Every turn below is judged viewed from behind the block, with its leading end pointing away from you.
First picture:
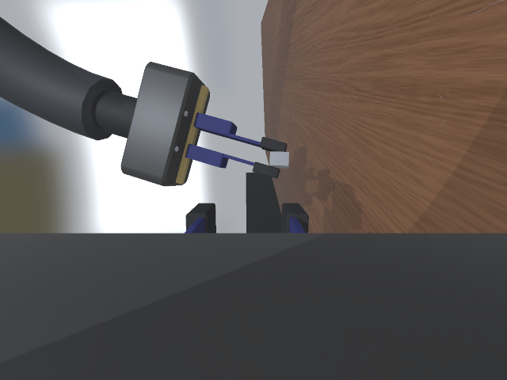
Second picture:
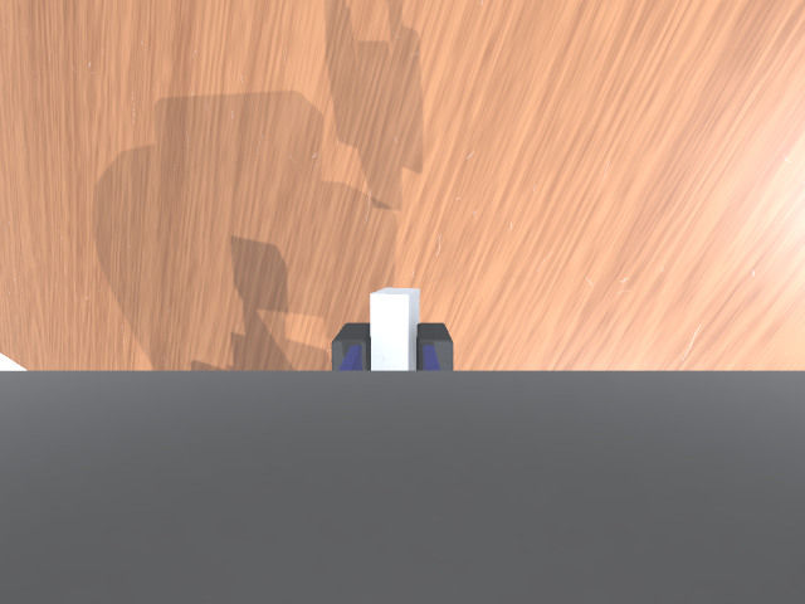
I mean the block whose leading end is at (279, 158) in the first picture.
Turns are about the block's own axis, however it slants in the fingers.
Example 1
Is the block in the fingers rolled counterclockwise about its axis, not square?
No

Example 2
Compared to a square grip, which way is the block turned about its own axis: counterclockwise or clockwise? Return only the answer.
Clockwise
